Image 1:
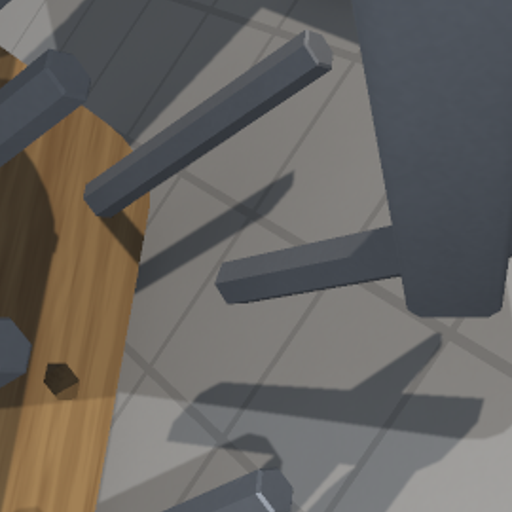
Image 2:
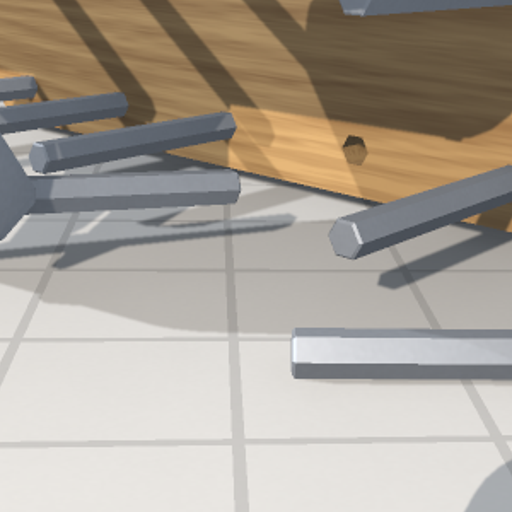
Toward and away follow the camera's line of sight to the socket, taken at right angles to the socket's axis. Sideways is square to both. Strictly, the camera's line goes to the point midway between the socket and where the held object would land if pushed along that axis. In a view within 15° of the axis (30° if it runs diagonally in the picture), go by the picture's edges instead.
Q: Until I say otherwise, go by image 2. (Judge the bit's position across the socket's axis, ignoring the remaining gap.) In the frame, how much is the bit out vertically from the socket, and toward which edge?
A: 1 mm, toward the bottom edge
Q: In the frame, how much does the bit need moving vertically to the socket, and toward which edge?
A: 1 mm, toward the top edge
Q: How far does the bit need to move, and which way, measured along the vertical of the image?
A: 1 mm toward the top
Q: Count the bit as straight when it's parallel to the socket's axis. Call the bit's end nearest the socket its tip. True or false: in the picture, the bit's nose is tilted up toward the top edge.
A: False
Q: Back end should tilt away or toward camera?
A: toward
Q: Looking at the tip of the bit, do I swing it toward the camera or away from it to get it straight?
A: Away
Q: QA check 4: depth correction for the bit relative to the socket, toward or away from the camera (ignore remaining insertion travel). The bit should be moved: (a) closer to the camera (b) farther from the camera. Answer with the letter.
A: b
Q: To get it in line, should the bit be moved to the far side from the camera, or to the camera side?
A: To the far side from the camera, 1 mm.
